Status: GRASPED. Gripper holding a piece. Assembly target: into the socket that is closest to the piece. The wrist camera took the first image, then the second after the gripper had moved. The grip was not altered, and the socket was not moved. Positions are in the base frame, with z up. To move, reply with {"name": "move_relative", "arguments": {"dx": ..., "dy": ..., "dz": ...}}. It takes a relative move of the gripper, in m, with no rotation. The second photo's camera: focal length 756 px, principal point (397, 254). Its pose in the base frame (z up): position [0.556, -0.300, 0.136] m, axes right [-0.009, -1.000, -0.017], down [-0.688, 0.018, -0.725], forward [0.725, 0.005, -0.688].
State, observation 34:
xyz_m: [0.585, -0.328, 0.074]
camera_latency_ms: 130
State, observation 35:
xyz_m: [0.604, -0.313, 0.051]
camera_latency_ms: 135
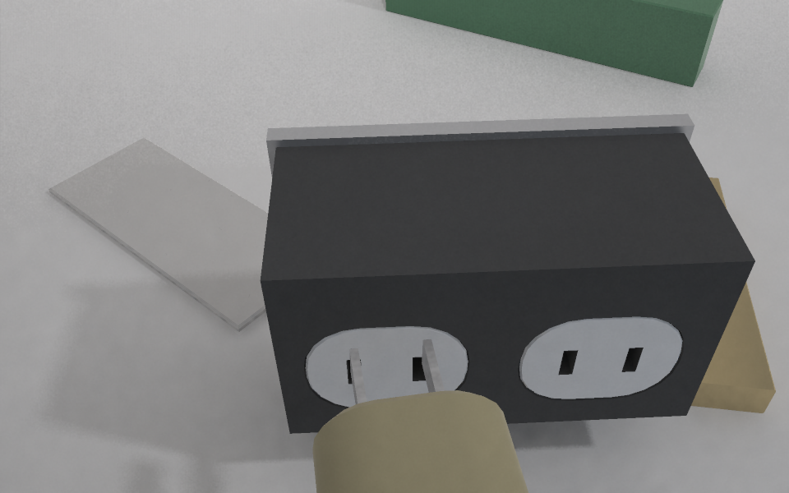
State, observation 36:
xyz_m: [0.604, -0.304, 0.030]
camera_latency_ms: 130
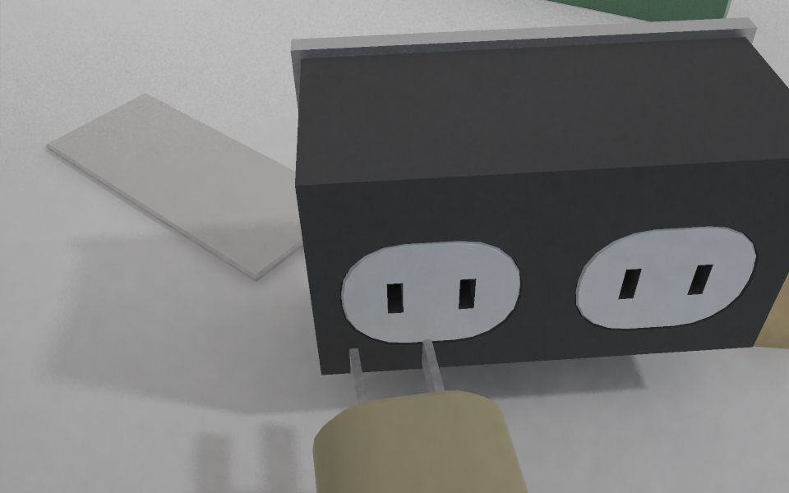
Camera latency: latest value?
130 ms
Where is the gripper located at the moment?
[0.604, -0.304, 0.030]
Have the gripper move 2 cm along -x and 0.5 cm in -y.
{"name": "move_relative", "arguments": {"dx": -0.020, "dy": -0.005, "dz": 0.000}}
